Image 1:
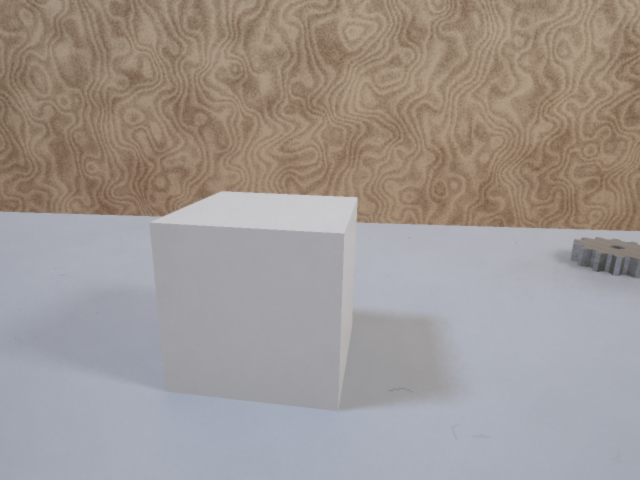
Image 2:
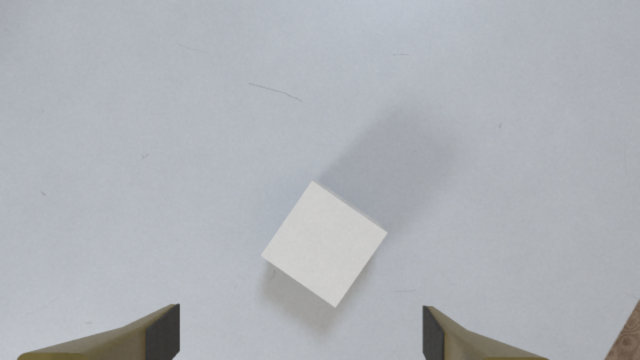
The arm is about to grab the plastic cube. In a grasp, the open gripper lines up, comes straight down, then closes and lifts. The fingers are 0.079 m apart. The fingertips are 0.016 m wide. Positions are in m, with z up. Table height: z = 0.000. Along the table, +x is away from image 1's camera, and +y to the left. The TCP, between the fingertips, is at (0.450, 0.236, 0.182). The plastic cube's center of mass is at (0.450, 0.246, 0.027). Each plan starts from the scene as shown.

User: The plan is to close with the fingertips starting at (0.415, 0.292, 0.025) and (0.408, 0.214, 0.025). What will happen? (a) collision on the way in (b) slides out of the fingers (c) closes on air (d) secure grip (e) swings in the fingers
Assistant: c

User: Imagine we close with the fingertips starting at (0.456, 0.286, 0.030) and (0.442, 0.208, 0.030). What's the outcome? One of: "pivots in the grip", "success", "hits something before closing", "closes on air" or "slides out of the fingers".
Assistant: success

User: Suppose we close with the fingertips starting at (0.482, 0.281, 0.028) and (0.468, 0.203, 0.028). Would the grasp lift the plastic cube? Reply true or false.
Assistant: true

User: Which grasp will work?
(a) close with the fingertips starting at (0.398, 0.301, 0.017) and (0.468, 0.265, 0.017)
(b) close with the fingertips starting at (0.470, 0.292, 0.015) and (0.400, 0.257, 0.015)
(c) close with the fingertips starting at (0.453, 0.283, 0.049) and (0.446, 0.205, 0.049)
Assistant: (c)

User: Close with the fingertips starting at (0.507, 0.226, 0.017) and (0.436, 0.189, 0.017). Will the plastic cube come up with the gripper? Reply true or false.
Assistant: false

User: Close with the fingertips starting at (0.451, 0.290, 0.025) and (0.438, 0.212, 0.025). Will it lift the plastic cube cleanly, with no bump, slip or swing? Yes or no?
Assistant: Yes

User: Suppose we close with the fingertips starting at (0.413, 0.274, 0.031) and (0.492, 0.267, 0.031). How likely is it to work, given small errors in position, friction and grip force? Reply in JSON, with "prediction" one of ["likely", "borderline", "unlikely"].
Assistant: {"prediction": "likely"}

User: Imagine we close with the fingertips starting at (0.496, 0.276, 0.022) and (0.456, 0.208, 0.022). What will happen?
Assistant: It slips out as the fingers close.

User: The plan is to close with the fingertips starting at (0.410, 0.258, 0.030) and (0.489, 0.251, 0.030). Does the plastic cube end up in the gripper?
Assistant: Yes
